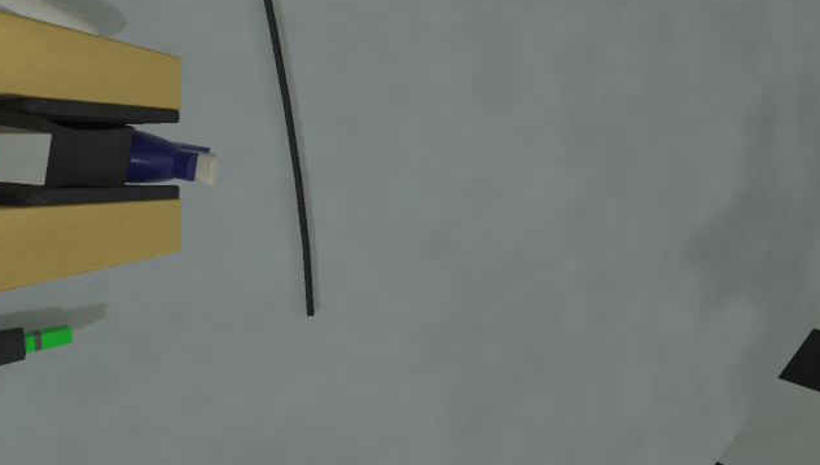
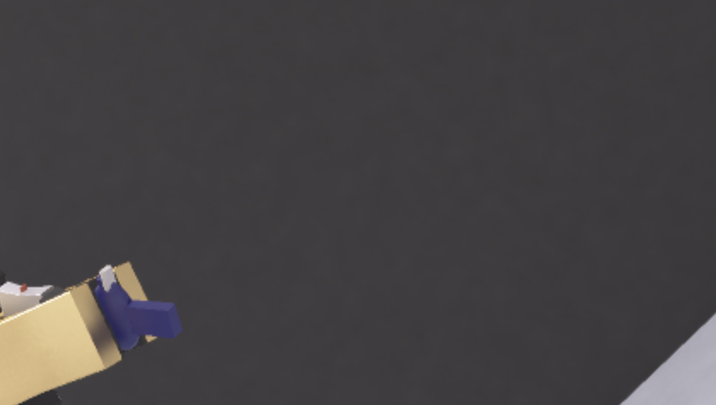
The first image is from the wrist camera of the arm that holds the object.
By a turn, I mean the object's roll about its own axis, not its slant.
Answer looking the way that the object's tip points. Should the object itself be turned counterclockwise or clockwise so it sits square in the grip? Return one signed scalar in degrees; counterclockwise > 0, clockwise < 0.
9
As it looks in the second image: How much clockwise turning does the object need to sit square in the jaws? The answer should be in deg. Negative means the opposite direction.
9
